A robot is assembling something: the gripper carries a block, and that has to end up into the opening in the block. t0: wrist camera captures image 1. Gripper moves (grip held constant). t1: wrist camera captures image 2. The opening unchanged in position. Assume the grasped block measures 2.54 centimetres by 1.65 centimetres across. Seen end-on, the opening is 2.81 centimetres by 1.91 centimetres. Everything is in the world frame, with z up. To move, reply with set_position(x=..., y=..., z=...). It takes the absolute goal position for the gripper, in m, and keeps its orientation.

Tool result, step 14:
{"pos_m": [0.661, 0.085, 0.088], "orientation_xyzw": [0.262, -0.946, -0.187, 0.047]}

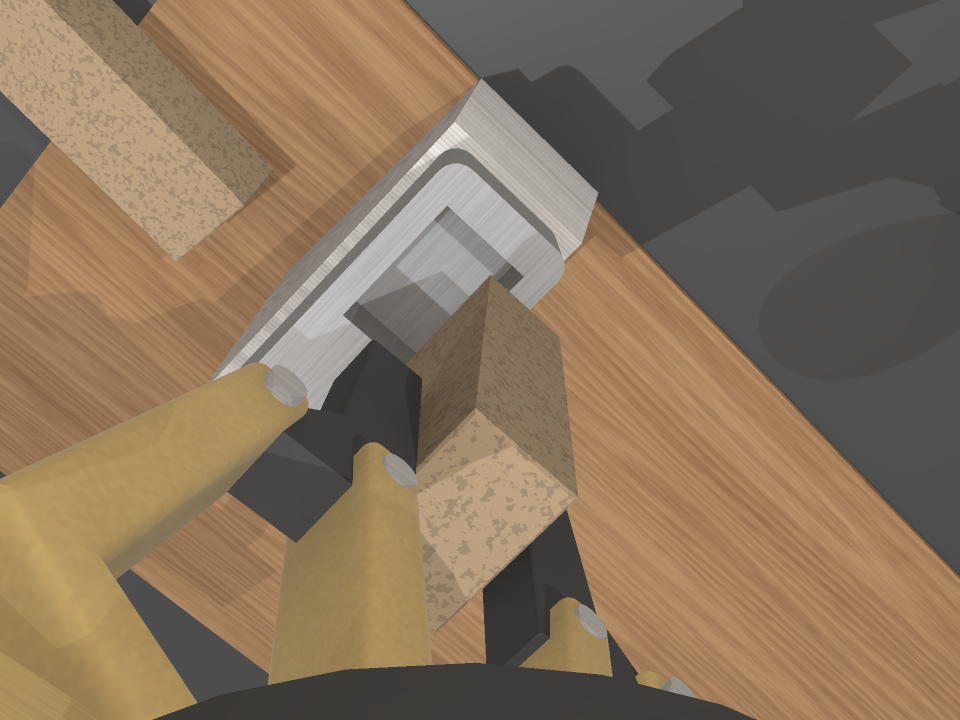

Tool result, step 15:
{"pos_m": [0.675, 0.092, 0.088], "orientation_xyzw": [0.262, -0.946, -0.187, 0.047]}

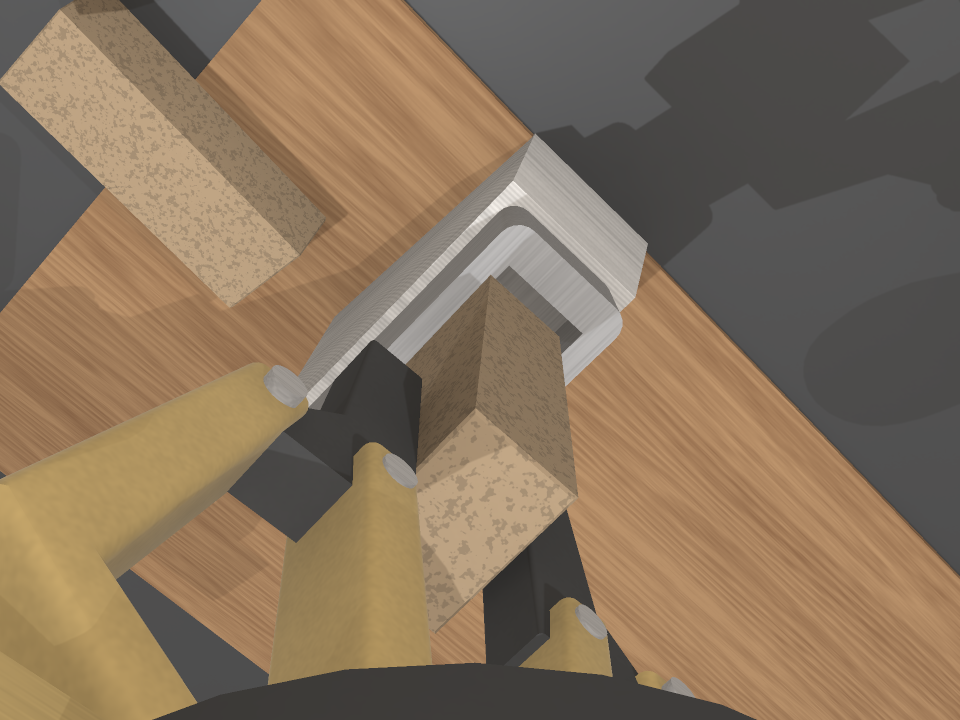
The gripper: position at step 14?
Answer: [0.661, 0.085, 0.088]
